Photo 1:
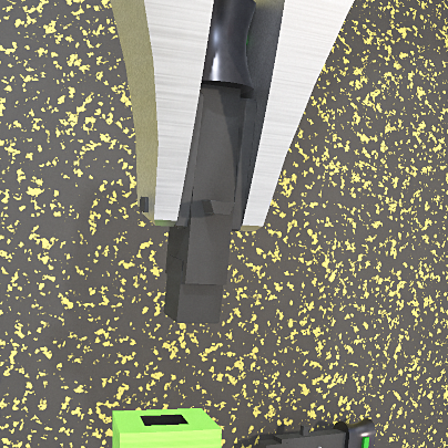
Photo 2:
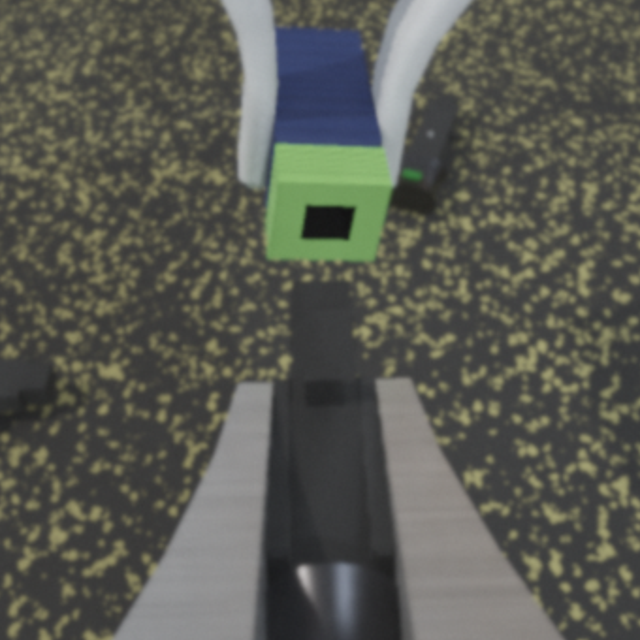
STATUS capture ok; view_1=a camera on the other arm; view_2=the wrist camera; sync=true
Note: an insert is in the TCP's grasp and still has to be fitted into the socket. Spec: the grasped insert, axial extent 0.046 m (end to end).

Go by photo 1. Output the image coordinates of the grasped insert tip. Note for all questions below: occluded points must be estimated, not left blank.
(190, 318)
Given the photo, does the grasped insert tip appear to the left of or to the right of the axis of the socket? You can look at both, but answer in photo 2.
left
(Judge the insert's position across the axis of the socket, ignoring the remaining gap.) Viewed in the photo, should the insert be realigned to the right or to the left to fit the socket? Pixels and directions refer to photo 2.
Right
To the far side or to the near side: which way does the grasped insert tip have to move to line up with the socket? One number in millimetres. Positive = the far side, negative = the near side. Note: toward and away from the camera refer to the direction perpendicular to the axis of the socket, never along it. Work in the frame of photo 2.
6.1
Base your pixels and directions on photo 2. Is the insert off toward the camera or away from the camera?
toward the camera
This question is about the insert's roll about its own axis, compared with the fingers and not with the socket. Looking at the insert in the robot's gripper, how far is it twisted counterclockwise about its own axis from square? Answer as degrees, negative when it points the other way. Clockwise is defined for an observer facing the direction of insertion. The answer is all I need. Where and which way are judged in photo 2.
0.0
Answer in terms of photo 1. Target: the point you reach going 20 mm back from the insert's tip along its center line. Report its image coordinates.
(202, 183)
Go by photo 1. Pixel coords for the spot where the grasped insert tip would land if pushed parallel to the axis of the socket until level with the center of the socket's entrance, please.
(189, 427)
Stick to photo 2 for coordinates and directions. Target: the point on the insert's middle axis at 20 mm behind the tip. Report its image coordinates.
(327, 464)
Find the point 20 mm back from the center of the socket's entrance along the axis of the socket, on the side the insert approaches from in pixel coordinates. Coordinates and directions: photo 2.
(343, 357)
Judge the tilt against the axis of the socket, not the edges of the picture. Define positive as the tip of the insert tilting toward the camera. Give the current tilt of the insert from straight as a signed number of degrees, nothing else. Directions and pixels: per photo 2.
-9.3
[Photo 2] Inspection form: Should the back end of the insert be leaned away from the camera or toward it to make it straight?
The back end should be leaned 9.3° away from the camera.
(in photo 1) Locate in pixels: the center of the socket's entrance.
(163, 419)
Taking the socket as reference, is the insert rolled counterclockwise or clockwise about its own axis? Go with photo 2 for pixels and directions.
counterclockwise
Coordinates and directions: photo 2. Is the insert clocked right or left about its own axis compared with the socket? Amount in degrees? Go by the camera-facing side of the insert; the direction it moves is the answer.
8.2° left
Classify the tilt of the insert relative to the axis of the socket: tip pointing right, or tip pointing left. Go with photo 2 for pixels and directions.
right
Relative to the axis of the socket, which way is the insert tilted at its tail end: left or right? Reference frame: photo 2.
left
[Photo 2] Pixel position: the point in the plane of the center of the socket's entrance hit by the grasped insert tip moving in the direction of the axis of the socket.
(310, 192)
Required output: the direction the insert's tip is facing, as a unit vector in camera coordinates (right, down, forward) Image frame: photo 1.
[-0.08, 1.00, 0.01]
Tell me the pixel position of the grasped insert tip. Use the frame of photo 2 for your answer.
(321, 301)
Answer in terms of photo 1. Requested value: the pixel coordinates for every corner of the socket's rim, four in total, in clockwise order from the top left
(139, 415), (181, 414), (189, 424), (144, 425)
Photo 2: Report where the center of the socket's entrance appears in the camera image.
(328, 222)
